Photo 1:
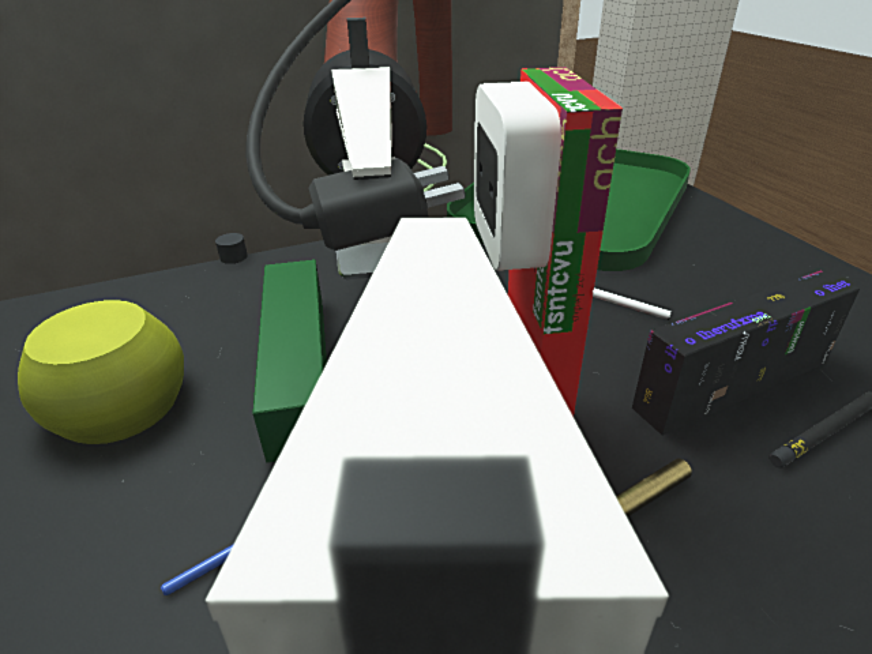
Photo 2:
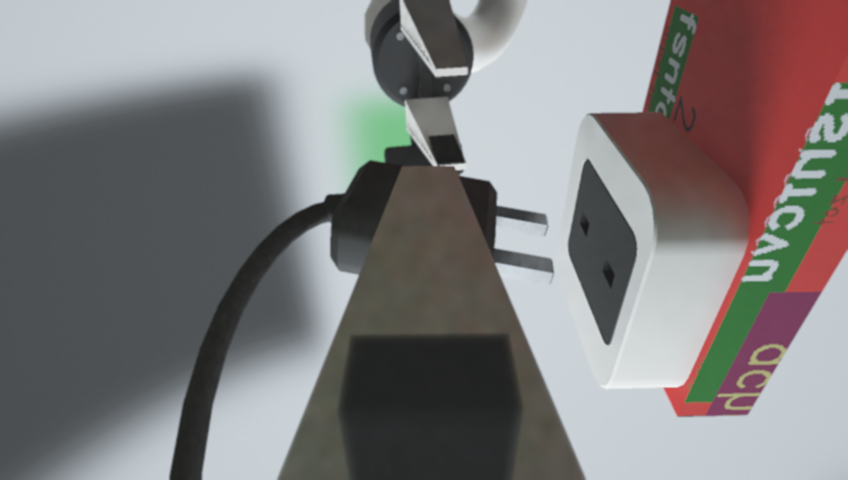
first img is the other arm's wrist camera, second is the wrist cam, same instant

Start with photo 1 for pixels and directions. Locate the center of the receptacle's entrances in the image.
(485, 178)
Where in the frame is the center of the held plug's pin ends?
(454, 181)
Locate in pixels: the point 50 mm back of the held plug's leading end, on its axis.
(333, 211)
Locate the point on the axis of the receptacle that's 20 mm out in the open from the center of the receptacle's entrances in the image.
(436, 182)
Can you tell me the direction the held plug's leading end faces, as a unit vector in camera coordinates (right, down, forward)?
[0.95, -0.28, 0.14]
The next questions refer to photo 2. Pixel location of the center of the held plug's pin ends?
(549, 247)
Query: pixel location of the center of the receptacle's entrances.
(595, 246)
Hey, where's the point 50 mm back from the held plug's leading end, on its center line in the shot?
(370, 215)
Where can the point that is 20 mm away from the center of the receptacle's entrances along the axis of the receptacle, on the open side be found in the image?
(522, 248)
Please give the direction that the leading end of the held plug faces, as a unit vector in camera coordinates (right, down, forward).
[0.98, 0.18, -0.04]
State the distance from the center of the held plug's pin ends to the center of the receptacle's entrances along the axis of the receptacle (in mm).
12.8 mm
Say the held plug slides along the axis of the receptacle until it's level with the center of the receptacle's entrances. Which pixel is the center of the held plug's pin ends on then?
(595, 246)
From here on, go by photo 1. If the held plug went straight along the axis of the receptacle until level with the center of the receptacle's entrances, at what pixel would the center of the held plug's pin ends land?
(485, 179)
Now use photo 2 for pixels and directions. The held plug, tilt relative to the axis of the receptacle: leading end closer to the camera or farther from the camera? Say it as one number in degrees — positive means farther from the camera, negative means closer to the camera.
-2.7
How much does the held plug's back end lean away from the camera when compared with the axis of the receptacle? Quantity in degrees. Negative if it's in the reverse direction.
2.7
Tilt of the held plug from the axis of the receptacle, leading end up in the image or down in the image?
Down
